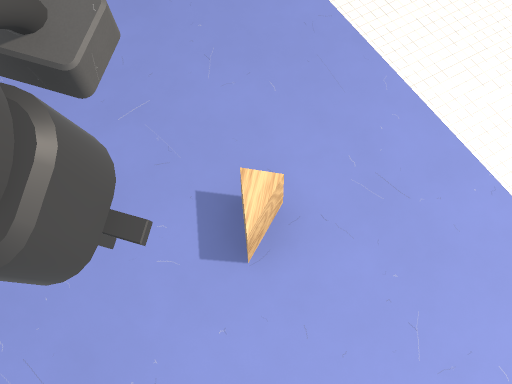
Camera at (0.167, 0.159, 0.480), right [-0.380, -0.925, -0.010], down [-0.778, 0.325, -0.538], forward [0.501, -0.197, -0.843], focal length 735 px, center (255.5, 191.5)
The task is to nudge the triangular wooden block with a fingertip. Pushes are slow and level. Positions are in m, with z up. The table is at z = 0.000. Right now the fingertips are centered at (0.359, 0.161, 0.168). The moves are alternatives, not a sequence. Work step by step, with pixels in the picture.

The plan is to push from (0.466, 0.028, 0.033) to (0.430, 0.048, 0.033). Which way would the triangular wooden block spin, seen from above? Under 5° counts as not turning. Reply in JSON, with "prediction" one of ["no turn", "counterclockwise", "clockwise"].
Center of mass: (257, 206)
Path: (271, 145) to (265, 190)
Looking along the push, its line passes 0.005 m left of the center of mass.
Pushing on the left turns it clockwise.
Answer: {"prediction": "clockwise"}

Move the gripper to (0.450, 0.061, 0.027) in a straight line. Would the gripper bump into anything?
Path of the gripper's tip: (108, 229) to (239, 180)
Height above the table: 0.168 m to 0.027 m
After 0.181 m, a finger hits the triangular wooden block at (241, 177).
Answer: Yes.

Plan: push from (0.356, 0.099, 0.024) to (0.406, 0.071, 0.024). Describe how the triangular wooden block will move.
Center of mass: (257, 206)
Path: (238, 308) to (249, 234)
Looking along the push, its line passes 0.003 m left of the center of mass.
That leaves almost no lever to turn it.
Answer: It slides along with almost no turn.

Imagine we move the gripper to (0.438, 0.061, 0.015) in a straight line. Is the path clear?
Path of the gripper's tip: (108, 229) to (245, 201)
Height above the table: 0.168 m to 0.015 m
After 0.174 m, a finger hits the triangular wooden block at (243, 194).
Answer: No.
